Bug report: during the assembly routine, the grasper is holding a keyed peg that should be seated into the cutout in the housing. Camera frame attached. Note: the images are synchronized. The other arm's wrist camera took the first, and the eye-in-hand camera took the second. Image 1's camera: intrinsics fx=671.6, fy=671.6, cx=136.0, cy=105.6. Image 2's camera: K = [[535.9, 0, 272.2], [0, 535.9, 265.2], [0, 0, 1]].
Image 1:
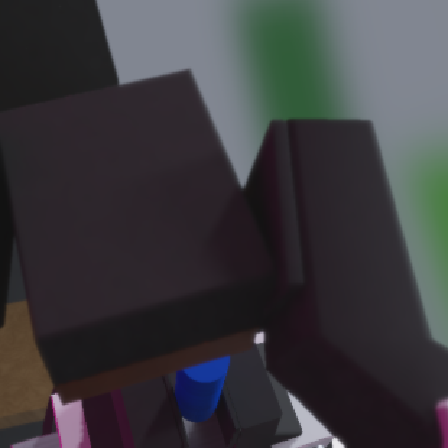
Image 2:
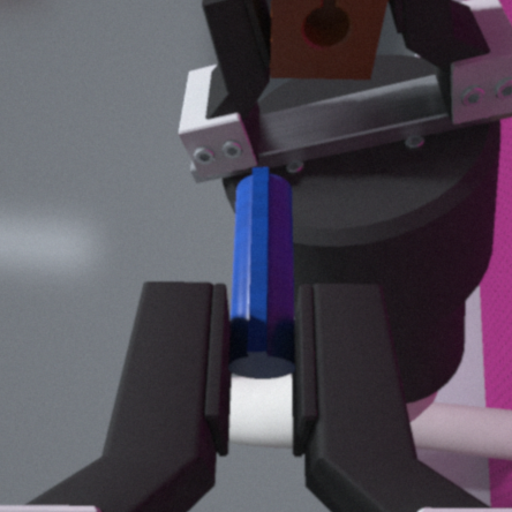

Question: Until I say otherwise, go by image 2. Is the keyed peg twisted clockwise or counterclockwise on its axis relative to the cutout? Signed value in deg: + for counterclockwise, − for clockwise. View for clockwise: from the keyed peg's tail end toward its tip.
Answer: 7
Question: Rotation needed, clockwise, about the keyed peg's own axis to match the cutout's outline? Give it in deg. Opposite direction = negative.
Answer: 7
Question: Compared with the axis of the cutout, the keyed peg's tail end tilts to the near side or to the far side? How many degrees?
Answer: 0°
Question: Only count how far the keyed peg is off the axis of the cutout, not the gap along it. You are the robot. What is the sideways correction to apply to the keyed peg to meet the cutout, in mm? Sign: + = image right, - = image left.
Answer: +13.4 mm
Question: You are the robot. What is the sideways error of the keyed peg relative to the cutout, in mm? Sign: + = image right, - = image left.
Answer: -13.4 mm
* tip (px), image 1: x=204, y=355
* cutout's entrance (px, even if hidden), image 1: x=129, y=275
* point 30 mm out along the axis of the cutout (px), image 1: x=134, y=345
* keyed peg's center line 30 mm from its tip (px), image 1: x=196, y=395
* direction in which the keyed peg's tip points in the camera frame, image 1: [-0.02, -0.60, -0.80]
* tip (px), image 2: x=264, y=191
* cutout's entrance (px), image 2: x=326, y=28
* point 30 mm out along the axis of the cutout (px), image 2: x=334, y=127
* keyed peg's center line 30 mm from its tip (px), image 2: x=262, y=348
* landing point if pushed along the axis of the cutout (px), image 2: x=266, y=30
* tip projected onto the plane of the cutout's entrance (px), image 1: x=223, y=254
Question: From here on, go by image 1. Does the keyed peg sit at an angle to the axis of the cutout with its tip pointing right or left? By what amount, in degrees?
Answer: 0°
